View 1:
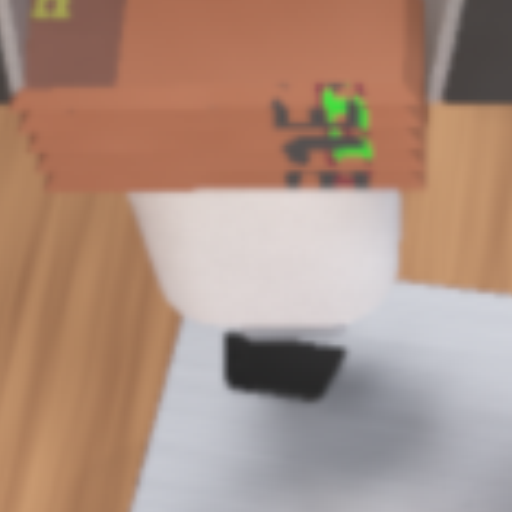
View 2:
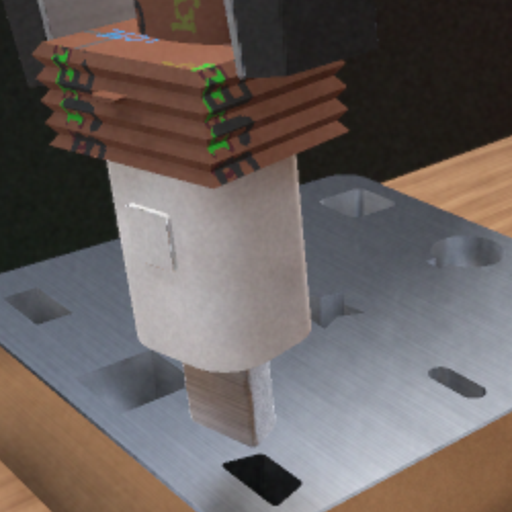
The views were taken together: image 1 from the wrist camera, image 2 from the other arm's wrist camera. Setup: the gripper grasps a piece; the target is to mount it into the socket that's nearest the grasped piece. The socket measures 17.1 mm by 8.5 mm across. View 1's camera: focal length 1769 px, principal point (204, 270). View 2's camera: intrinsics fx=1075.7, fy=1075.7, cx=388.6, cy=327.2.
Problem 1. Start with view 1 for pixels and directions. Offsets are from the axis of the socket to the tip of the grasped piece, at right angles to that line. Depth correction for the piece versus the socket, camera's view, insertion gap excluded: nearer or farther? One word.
nearer
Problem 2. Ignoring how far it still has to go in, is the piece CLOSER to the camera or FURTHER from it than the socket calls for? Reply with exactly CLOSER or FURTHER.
FURTHER
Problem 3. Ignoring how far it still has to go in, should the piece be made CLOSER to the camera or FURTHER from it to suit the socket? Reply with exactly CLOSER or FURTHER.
CLOSER
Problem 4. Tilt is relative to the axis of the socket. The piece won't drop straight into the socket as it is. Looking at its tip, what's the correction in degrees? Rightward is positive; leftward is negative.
+3°
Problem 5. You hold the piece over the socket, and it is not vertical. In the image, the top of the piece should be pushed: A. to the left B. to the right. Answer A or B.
A
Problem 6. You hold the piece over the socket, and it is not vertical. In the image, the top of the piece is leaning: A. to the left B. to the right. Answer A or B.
B
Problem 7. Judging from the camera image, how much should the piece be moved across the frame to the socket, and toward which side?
4 mm toward the left
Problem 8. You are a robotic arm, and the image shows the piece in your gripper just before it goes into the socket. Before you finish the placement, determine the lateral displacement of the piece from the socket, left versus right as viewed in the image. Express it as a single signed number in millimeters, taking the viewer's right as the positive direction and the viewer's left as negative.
+4 mm
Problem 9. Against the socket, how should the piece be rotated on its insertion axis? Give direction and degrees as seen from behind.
Clockwise 10°
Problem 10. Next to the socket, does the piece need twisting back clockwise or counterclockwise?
clockwise
